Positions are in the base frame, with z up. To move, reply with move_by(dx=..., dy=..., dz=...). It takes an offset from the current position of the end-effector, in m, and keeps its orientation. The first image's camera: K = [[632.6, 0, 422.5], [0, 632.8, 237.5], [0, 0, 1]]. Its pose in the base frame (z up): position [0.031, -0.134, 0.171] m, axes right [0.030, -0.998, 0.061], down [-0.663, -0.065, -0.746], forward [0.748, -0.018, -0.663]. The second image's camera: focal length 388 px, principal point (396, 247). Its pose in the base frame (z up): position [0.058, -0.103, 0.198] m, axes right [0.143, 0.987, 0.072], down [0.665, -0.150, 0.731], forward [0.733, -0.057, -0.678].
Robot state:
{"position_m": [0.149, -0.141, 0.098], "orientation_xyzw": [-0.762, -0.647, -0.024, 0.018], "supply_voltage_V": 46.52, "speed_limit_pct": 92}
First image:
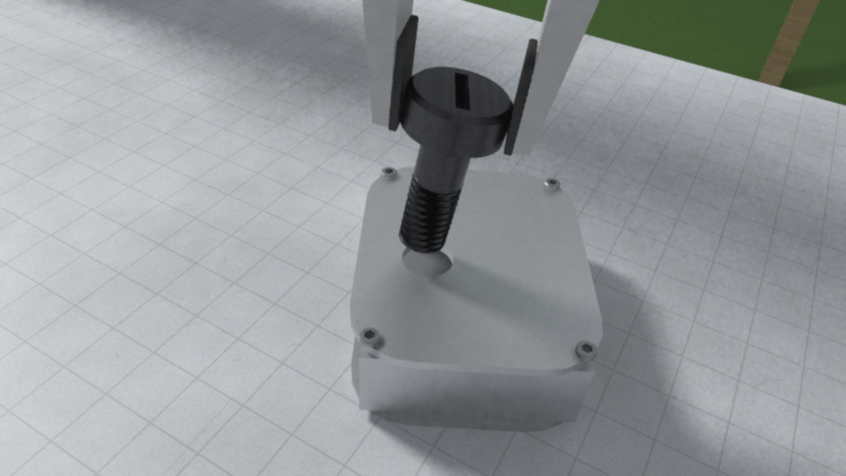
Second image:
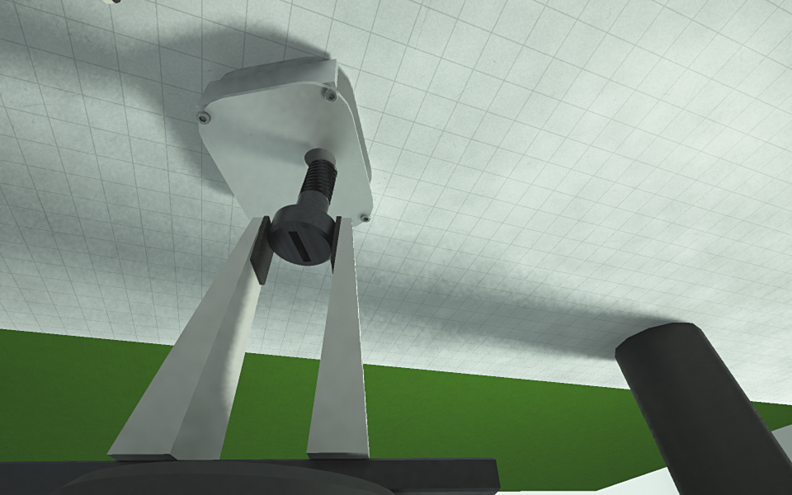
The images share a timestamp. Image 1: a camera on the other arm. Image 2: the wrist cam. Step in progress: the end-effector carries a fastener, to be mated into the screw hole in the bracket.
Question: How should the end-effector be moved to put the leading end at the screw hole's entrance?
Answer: move_by(dx=0.000, dy=-0.002, dz=-0.007)
